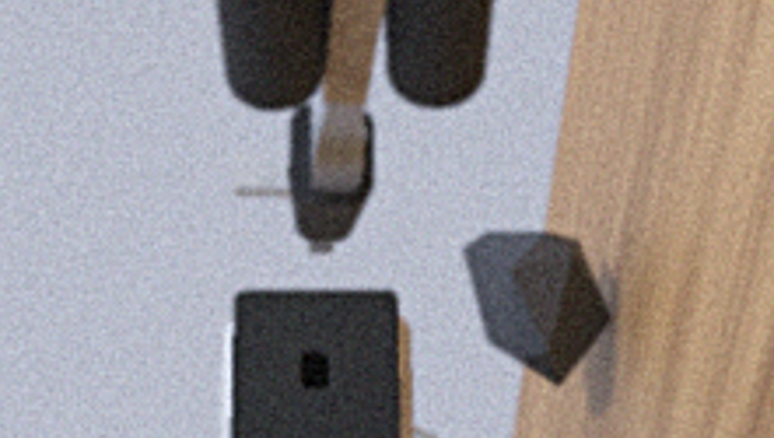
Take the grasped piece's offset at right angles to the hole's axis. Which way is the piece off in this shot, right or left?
It's off to the right.
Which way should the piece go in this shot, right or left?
It should go left.
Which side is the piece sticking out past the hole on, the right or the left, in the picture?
right
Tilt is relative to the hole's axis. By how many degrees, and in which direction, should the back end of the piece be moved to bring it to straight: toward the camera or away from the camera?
7.1°, away from the camera
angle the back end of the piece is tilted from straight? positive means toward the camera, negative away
+7.1°
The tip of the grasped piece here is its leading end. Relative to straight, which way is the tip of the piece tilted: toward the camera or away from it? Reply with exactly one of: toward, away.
away
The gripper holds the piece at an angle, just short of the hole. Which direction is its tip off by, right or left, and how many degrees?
Left, 3.8 degrees
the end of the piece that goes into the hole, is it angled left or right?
left
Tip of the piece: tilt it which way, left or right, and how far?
3.8° to the right
